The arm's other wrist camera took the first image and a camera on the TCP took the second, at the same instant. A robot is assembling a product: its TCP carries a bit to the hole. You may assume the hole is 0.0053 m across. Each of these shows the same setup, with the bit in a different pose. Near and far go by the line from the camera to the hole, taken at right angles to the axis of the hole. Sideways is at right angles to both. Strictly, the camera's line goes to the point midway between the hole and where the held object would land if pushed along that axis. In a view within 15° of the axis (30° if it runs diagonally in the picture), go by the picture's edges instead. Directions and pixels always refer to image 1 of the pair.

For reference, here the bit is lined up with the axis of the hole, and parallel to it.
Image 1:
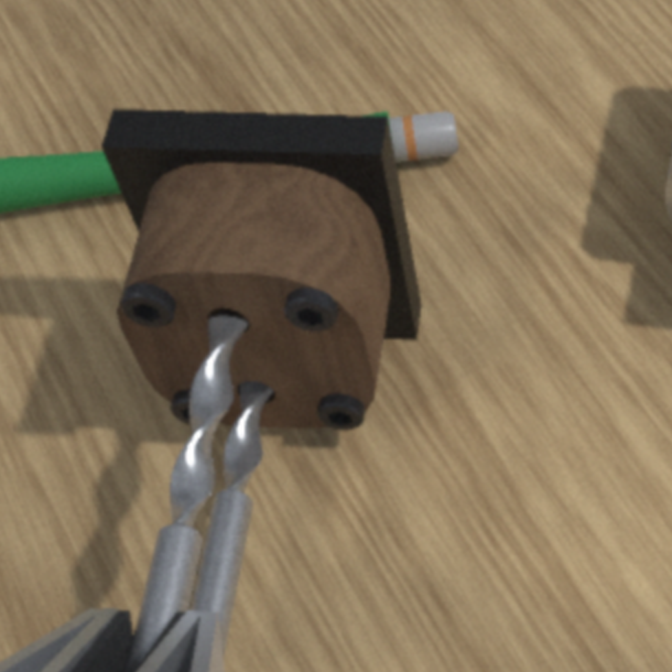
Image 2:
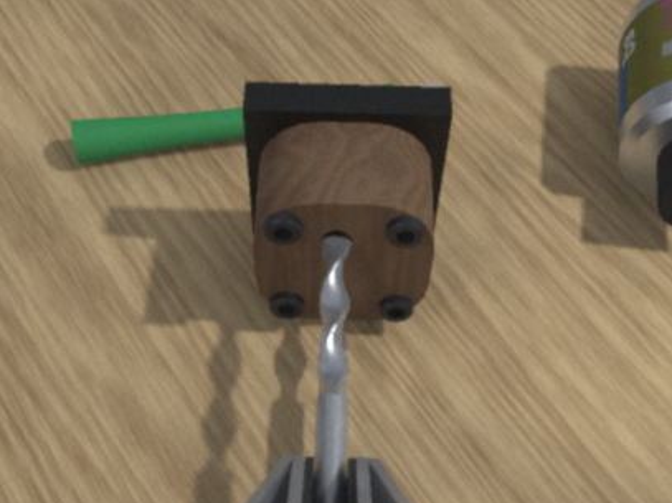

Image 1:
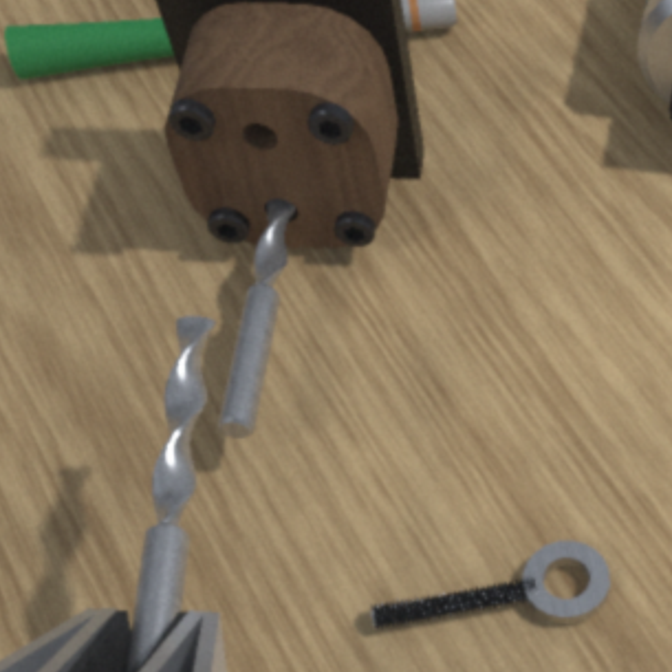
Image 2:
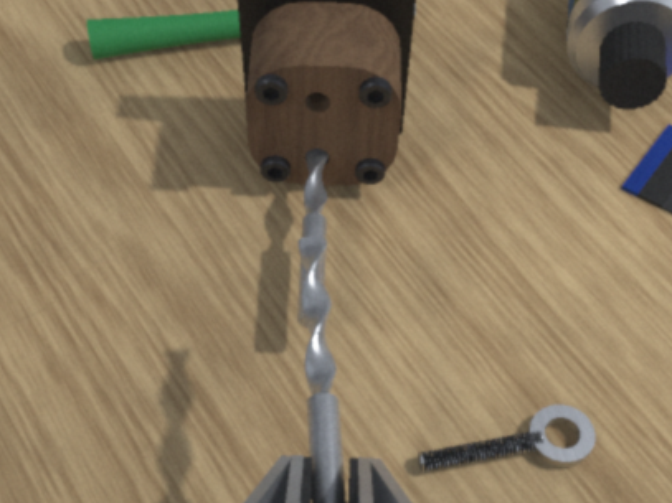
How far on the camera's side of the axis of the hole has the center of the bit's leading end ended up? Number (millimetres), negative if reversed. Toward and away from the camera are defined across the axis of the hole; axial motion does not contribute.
7.6

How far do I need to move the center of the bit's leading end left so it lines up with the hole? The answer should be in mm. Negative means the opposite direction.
-2.6
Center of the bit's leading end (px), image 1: (195, 322)
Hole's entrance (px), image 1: (259, 137)

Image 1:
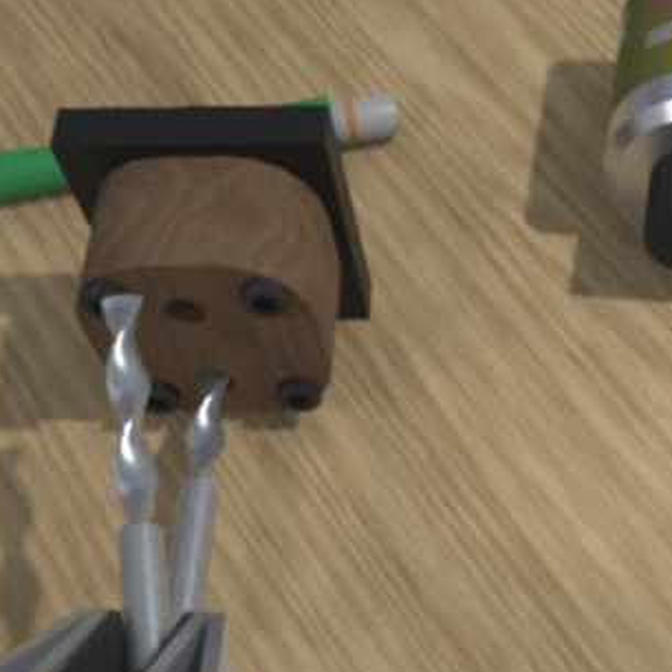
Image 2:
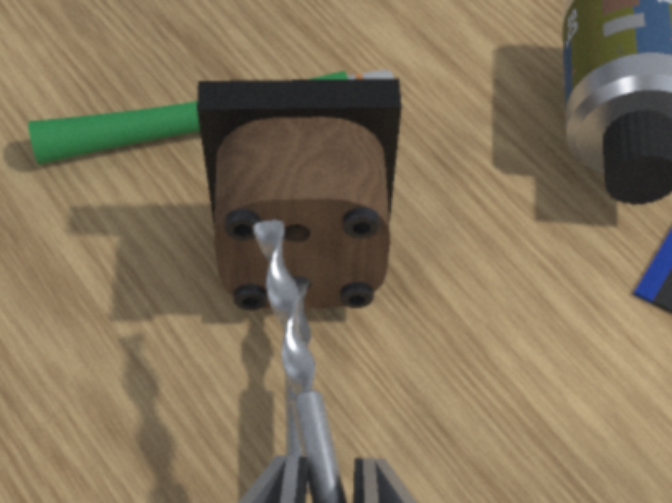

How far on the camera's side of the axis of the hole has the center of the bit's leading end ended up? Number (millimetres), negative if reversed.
7.0

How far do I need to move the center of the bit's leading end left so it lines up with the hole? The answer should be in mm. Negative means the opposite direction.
-7.6

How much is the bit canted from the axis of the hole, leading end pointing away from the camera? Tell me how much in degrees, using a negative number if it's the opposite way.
-1.4
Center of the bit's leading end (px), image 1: (122, 300)
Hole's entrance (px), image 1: (184, 312)

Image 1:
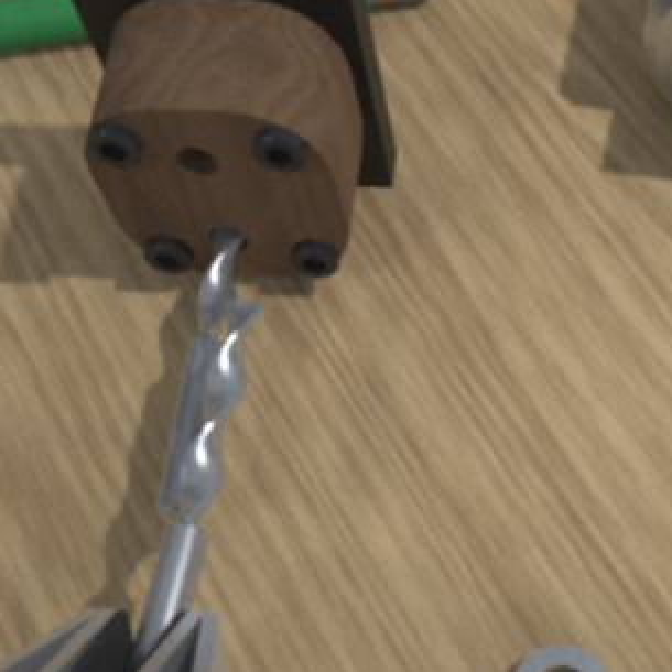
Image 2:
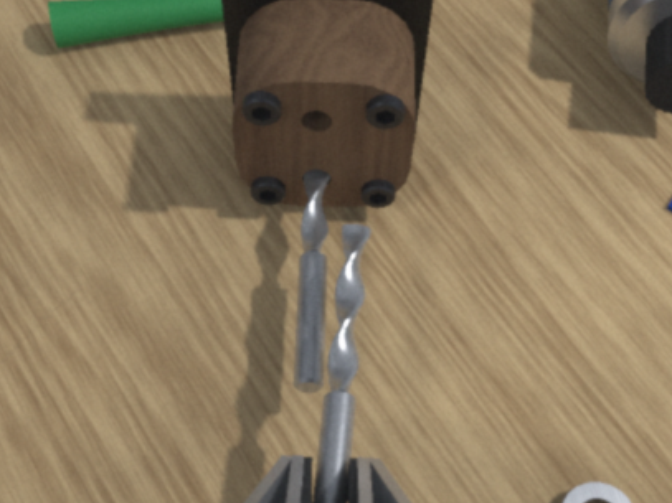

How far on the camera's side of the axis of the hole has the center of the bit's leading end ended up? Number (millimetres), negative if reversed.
-2.9

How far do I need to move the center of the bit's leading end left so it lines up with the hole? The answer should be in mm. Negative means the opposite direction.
8.9
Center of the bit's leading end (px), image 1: (246, 305)
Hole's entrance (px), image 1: (197, 162)

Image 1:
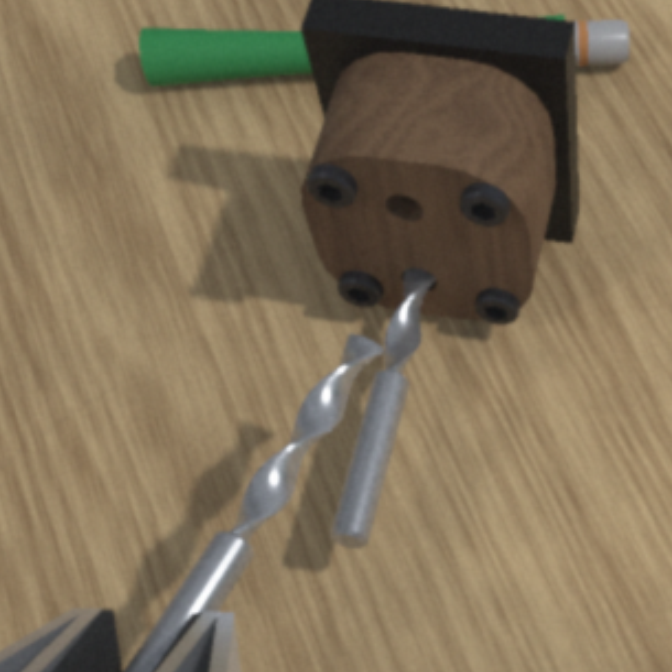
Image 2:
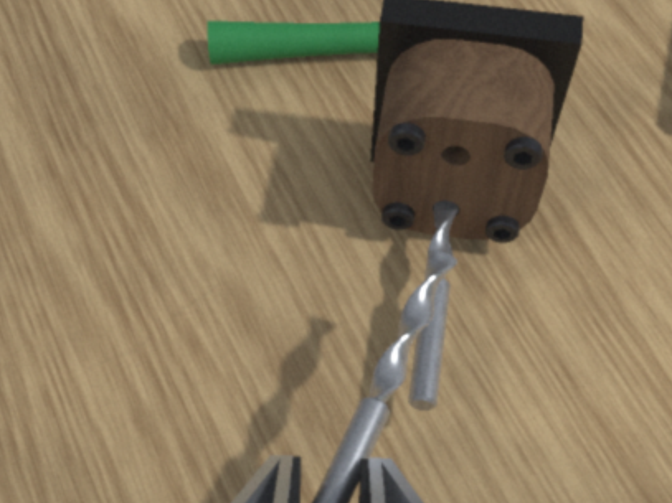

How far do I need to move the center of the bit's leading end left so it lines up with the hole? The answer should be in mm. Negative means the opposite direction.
0.0
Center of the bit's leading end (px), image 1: (366, 343)
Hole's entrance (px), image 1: (404, 208)

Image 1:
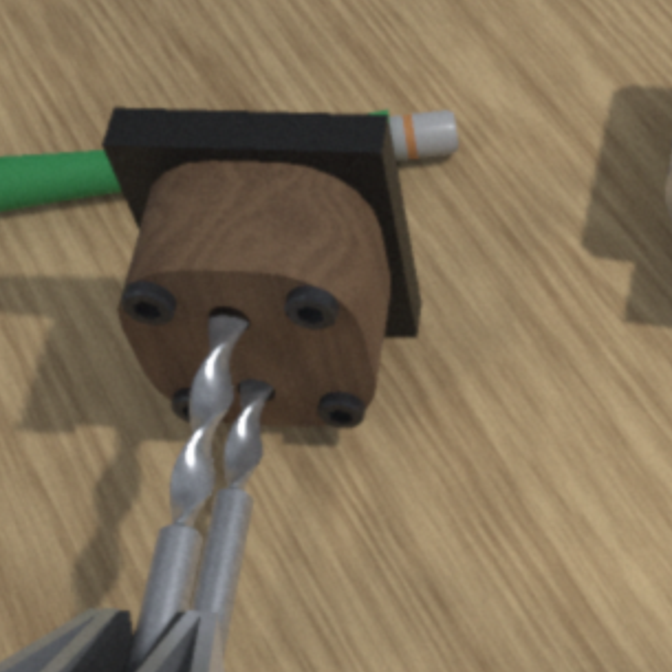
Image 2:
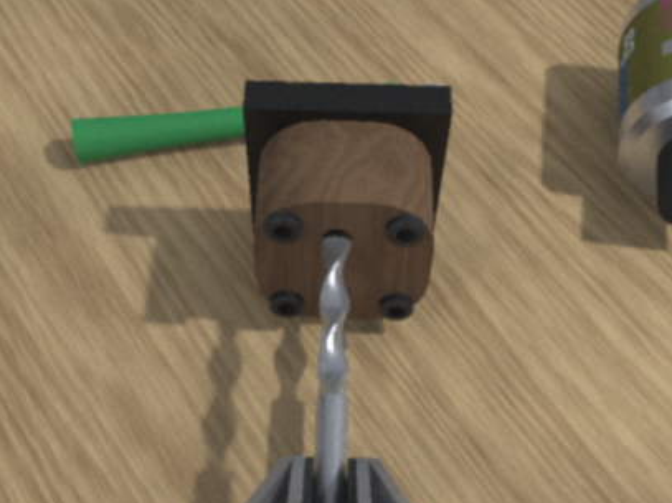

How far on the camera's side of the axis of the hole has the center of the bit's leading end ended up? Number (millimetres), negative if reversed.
0.0

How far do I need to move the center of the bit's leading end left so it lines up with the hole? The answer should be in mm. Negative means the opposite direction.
0.0

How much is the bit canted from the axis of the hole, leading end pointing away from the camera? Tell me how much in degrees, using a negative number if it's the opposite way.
0.0
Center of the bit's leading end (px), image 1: (228, 322)
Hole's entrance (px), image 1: (229, 319)
